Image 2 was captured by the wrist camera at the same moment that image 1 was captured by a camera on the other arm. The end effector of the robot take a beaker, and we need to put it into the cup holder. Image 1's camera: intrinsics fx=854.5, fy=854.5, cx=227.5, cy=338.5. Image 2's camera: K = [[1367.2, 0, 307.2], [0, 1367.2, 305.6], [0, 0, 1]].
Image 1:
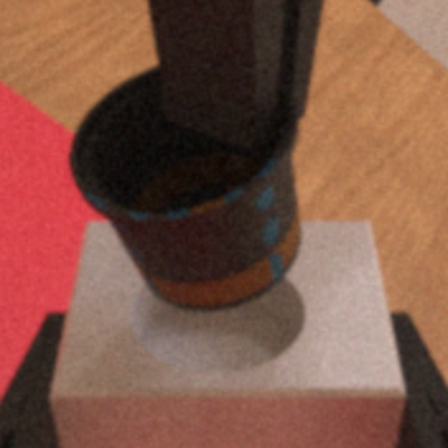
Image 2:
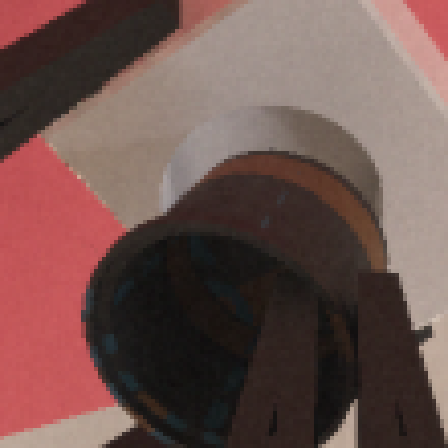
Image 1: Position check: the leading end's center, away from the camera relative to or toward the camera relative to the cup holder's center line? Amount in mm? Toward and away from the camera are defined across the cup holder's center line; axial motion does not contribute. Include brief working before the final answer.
Image 1: leading end at (218, 244), cup holder at (217, 310)
Image 2: leading end at (284, 247), cup holder at (272, 204)
Let g be the gap along the axis, d the offset away from image 1's camera, and s the offset to the right in image 1
s ≈ 0.3 mm
In image 1 it looks 10.3 mm out along the axis: 0.75 g + 0.66 d = 10.3
In image 2 it looks 5.1 mm out along the axis: 0.53 g - 0.56 d + 0.64 s = 5.1
Solving: g = 11.7 mm, d = 2.3 mm
Answer: away, 2.3 mm
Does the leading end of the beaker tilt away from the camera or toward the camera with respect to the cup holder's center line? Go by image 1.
away
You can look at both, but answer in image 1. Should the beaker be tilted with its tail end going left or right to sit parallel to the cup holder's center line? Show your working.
Leading end at (218, 244)
20 mm back along its center line: (186, 149)
If it were straight, that would be at (217, 129)
The difference has a component of 31.0 px left
At about 7.19 px/mm, that's 31.0 / 7.19 = 4.3 mm
Its tail end leans asin(4.3 / 20) = 12° that way, so its leading end points right
Answer: right
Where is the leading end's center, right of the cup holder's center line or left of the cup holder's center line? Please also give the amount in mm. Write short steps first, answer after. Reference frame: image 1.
Leading end at (218, 244), cup holder at (217, 310)
Gap along the axis ≈ 11.7 mm
Pushed straight in, it lands at (219, 301)
Its miss has a component of 1.6 px right
Scale that way ≈ 6.07 px/mm
Offset = 1.6 / 6.07 = 0.3 mm
Answer: right, 0.3 mm
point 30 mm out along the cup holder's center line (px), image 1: (215, 149)
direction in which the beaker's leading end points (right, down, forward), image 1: [0.21, 0.56, 0.80]
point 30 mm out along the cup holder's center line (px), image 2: (260, 346)
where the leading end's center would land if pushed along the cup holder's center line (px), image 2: (287, 197)
